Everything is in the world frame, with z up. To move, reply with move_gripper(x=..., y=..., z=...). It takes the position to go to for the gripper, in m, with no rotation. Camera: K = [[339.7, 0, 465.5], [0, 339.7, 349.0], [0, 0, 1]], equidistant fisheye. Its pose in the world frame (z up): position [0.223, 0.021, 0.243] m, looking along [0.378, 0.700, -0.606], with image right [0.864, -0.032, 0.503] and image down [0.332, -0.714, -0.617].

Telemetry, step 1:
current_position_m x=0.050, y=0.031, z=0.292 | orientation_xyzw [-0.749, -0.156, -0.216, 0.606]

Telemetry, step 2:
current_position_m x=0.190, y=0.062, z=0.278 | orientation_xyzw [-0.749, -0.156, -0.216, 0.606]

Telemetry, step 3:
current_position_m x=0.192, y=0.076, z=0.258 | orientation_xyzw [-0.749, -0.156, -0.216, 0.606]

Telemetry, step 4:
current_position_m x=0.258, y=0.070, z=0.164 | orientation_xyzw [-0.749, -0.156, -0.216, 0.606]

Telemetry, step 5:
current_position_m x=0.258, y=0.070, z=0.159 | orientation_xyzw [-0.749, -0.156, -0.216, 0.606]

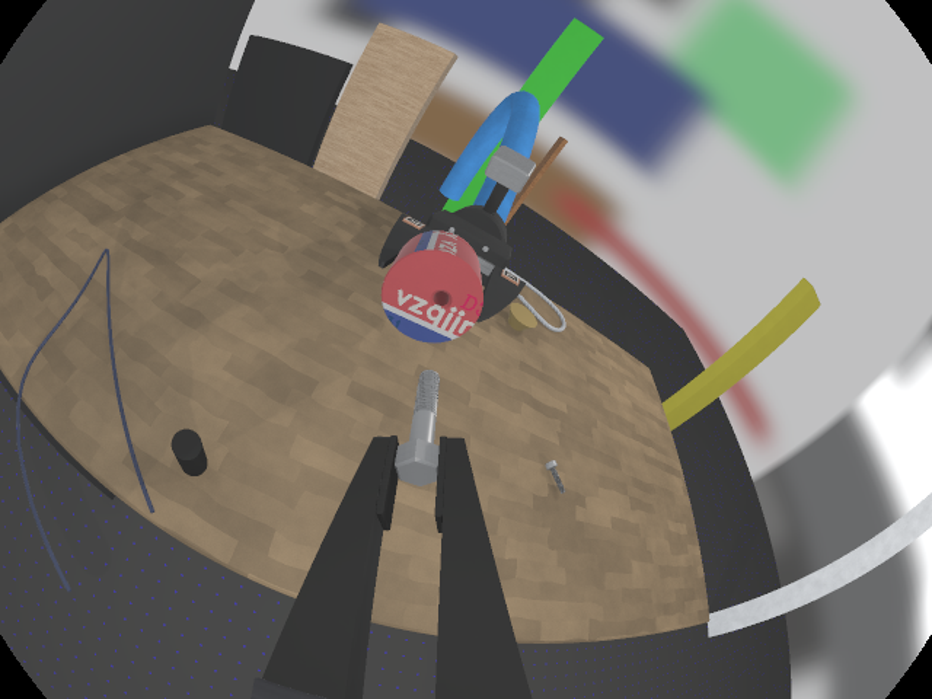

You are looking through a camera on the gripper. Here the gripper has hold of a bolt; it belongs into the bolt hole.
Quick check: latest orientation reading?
[-0.749, -0.156, -0.216, 0.606]

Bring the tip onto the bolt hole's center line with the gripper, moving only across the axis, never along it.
move_gripper(x=0.258, y=0.070, z=0.159)
